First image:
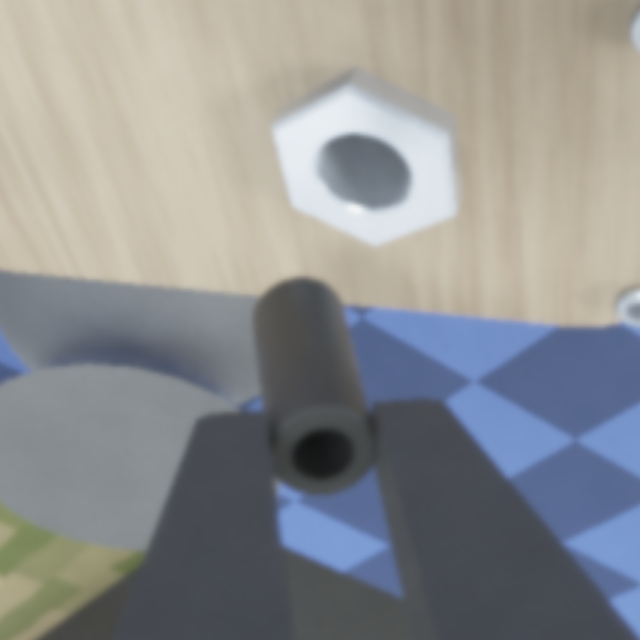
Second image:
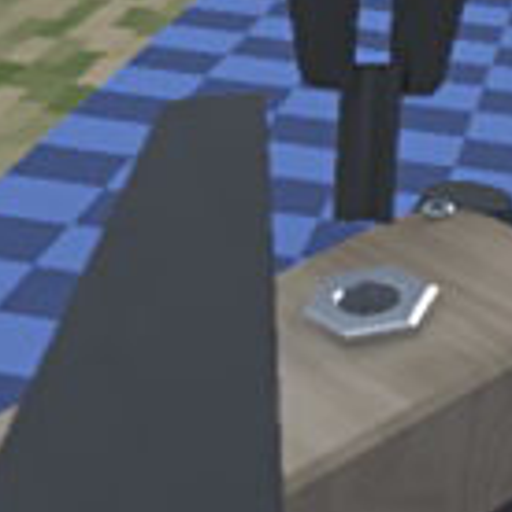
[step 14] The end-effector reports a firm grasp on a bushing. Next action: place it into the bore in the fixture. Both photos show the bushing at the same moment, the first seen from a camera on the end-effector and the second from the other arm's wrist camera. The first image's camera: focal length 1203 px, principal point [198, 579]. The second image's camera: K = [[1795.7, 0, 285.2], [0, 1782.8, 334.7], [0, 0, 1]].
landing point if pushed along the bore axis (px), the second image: [373, 313]
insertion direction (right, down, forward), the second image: [0.13, 0.83, 0.54]
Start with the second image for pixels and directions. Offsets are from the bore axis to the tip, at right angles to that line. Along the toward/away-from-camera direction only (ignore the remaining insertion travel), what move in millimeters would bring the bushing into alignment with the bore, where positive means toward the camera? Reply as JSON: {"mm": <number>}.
{"mm": -4}
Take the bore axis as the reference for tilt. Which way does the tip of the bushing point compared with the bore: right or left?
Left
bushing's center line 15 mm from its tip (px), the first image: [317, 423]
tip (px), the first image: [298, 319]
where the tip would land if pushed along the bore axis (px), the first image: [345, 203]
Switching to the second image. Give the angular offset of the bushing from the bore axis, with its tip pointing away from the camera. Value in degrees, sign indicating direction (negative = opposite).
-30
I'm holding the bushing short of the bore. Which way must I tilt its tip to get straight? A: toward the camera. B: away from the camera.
B
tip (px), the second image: [362, 222]
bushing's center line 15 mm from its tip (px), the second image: [370, 96]
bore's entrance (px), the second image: [369, 297]
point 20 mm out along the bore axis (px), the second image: [352, 156]
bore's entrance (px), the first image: [362, 174]
